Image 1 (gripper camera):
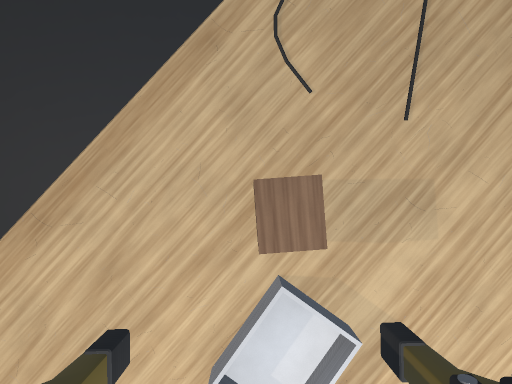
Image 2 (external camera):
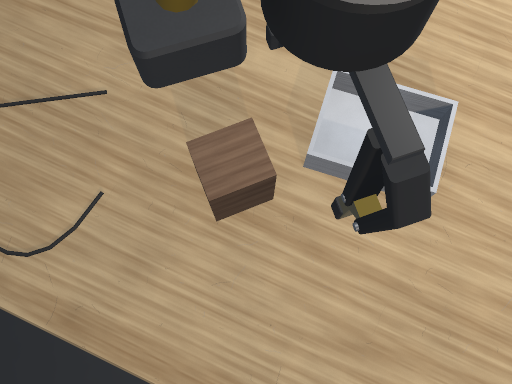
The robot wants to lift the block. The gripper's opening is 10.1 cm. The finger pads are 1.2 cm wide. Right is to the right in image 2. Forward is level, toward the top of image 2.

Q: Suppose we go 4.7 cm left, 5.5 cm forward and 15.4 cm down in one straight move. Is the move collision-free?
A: No
